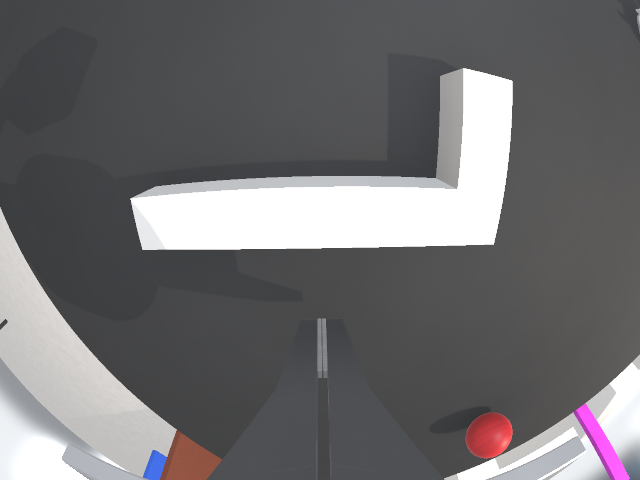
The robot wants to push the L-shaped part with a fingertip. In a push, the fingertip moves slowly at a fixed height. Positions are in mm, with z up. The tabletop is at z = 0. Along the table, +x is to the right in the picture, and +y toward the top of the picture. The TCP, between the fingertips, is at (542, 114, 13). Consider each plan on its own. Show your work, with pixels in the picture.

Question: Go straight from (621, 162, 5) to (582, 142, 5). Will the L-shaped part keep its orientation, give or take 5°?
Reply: Center of mass: (354, 190)
Path: (516, 201) to (425, 247)
Looking along the push, its line passes 33 mm left of the center of mass.
Pushing on the left turns it clockwise.
Answer: No.

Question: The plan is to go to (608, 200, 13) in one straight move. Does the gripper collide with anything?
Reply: Path of the gripper's tip: (321, 322) to (513, 100)
Height above the table: 13 mm to 13 mm
After 40 mm, a finger hits the L-shaped part at (423, 245).
Answer: Yes

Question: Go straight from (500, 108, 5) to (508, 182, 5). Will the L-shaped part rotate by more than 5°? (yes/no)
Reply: Center of mass: (354, 190)
Path: (225, 317) to (218, 138)
Looking along the push, its line passes 46 mm left of the center of mass.
Pushing on the left turns it clockwise.
Answer: yes

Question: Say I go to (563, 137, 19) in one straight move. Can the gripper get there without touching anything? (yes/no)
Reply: Path of the gripper's tip: (321, 322) to (385, 278)
Height above the table: 13 mm to 19 mm
Nothing is in the way.
Answer: yes

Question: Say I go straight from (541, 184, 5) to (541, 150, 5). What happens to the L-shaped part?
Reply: Center of mass: (354, 190)
Path: (316, 125) to (316, 227)
Looking along the push, its line passes 12 mm right of the center of mass.
Pushing on the right turns it counterclockwise.
Answer: It slides, and turns counterclockwise by about 10° (seen from above).
